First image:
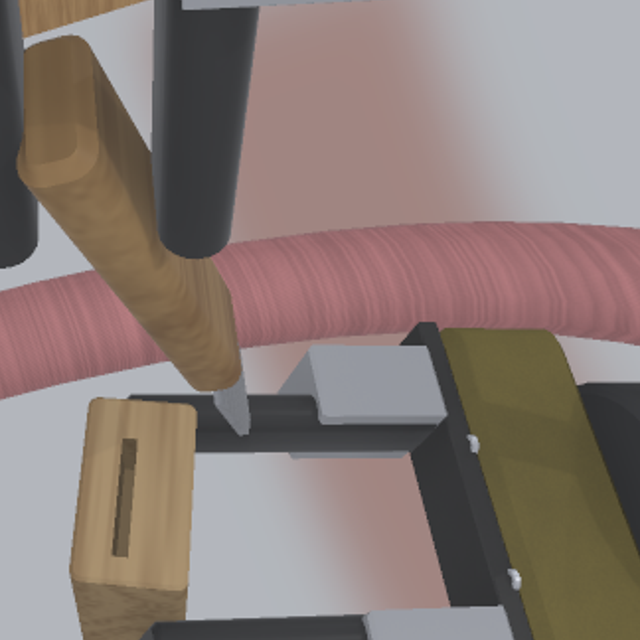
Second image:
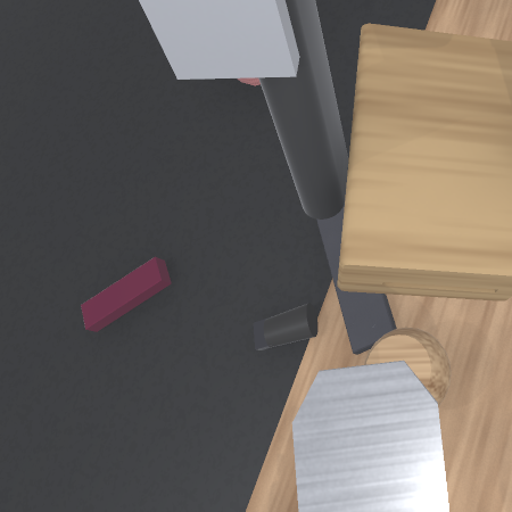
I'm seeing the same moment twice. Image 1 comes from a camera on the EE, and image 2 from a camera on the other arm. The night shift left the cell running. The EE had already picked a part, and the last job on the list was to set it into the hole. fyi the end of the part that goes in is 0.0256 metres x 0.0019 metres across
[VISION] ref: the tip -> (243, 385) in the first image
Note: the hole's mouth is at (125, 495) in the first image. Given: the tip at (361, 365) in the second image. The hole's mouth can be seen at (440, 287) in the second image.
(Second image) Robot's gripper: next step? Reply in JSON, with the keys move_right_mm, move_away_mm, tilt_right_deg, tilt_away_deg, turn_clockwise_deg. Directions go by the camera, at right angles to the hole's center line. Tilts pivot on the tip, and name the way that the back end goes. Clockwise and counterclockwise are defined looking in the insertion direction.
{"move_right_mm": 15.3, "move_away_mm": 26.4, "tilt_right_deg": -8, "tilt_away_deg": -16, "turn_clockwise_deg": 8}

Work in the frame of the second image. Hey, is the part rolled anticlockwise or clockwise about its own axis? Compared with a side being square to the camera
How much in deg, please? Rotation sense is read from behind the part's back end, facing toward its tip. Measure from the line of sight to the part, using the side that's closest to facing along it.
5° anticlockwise

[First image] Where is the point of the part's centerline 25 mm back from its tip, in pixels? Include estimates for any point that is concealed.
(217, 347)

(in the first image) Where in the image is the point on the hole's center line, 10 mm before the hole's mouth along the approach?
(124, 478)

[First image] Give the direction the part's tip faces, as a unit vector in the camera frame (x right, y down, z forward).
[0.33, 0.45, 0.83]

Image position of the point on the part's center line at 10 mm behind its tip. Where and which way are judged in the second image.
(366, 424)

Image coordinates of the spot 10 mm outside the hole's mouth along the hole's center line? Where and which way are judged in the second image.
(439, 331)

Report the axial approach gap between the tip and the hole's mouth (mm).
21

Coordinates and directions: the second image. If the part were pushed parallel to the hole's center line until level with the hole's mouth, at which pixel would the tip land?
(369, 251)

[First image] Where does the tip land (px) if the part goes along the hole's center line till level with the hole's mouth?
(237, 428)
